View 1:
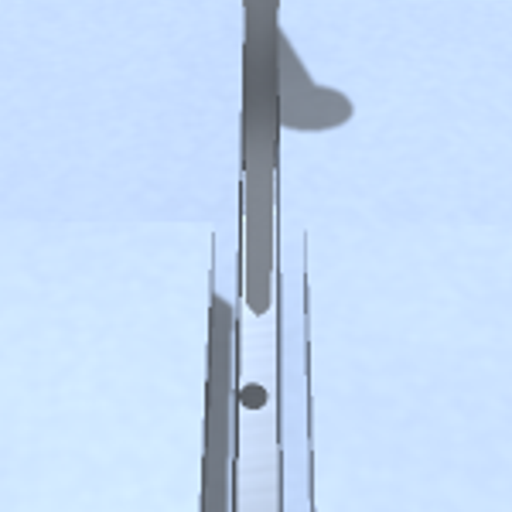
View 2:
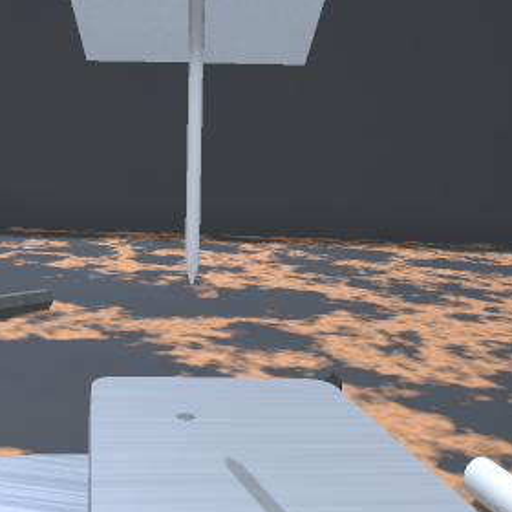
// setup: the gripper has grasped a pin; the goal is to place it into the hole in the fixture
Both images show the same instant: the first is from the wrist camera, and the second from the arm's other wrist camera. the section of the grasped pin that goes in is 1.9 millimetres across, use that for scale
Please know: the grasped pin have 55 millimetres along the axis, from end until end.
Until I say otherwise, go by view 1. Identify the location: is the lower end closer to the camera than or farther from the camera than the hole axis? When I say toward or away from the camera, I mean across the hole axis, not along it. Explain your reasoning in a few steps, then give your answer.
View 1: lower end at [258, 315], hole at [253, 396]
View 2: lower end at [191, 284], hole at [185, 416]
Let g be the gap along the axis, d the offset away from view 1's camera, and s the offset to the right in view 1
s ≈ -0.3 mm
In view 1 it looks 6.3 mm out along the axis: 0.39 g + 0.92 d = 6.3
In view 2 it looks 16.5 mm out along the axis: 0.94 g + 0.33 d - 0.03 s = 16.5
Solving: g = 17.8 mm, d = -0.7 mm
Answer: closer

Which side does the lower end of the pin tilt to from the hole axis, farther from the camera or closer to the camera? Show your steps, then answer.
If it were straight, the pin would be seen about 26° from end-on
It's seen about 22° from end-on
Its back end leans 26 - 22 = 4° closer to the camera, so its lower end points farther from the camera
Answer: farther

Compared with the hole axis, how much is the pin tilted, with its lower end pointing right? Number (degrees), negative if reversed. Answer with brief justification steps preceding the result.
Lower end at [258, 315]
30 mm back along its center line: [260, 135]
If it were straight, that would be at [281, 104]
The difference has a component of 17.6 px left
At about 16.07 px/mm, that's 17.6 / 16.07 = 1.1 mm
Its back end leans asin(1.1 / 30) = 2° that way, so its lower end points right
Answer: 2
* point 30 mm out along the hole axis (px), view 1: [271, 232]
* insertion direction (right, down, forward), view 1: [-0.04, 0.55, 0.83]
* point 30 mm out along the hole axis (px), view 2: [199, 195]
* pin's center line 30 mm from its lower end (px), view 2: [195, 68]
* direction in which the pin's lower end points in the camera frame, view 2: [-0.02, 1.00, -0.03]
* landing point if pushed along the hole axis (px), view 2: [183, 418]
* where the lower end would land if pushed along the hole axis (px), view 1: [249, 403]

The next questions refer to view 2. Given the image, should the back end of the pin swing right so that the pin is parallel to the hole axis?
yes

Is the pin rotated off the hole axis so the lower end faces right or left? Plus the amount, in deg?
right, 2°
